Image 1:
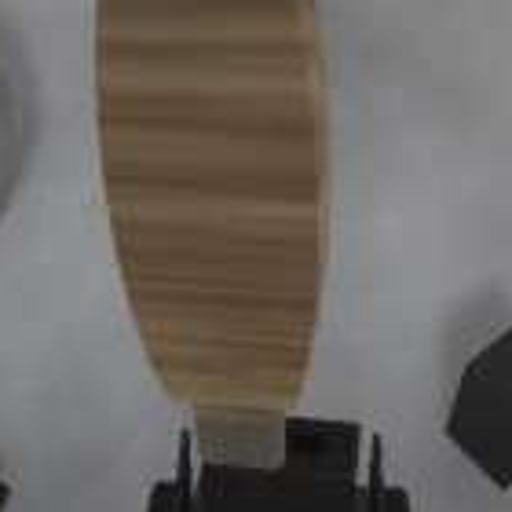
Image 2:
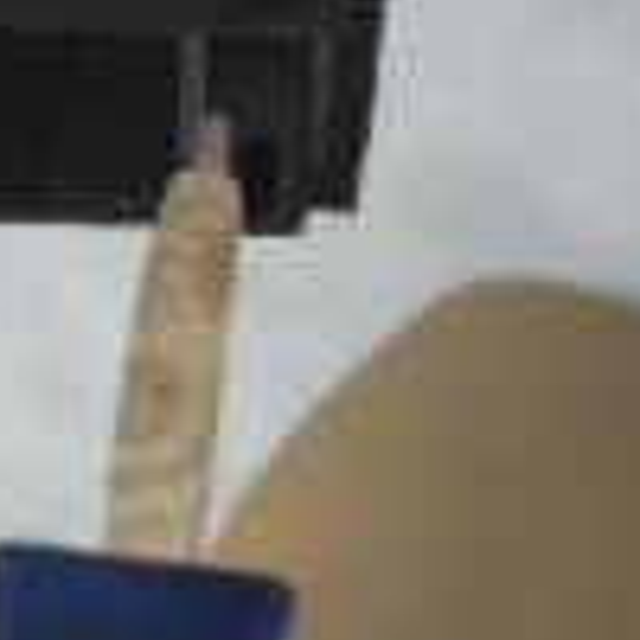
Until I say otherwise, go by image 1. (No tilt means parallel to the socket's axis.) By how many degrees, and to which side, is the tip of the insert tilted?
4° to the right
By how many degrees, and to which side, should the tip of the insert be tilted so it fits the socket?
4° to the left
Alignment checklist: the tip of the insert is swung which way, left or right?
right
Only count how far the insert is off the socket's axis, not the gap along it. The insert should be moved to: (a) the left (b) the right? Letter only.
b
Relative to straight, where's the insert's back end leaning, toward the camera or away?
It's leaning toward the camera.
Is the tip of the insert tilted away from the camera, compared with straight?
Yes
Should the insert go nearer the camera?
No
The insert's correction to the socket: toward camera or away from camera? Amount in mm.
Away from camera, 2.6 mm.
